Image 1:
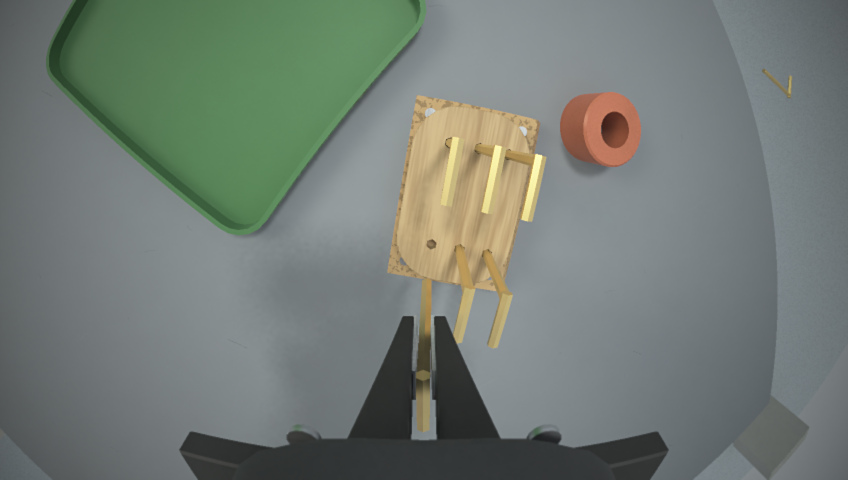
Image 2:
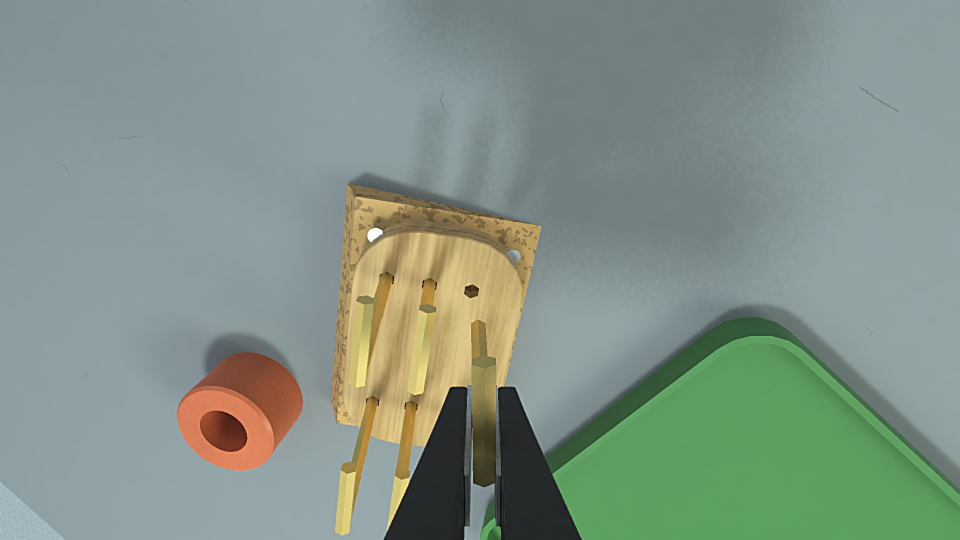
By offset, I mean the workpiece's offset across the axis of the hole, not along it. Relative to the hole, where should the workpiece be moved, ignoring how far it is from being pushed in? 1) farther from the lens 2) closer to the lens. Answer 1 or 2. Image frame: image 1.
2
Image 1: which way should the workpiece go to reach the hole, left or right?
right
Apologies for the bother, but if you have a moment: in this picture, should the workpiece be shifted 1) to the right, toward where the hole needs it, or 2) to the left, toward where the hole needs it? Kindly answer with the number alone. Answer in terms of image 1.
1
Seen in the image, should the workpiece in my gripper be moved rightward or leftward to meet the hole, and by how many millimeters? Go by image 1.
Rightward, 1 mm
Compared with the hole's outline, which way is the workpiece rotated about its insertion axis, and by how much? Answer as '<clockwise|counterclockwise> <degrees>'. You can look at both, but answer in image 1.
counterclockwise 10
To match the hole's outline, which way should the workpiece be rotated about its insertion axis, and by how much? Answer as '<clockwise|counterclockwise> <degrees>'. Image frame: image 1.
clockwise 10
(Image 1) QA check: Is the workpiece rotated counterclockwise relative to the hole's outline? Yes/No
Yes
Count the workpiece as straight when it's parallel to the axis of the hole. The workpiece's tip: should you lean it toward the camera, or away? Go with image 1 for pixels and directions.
away
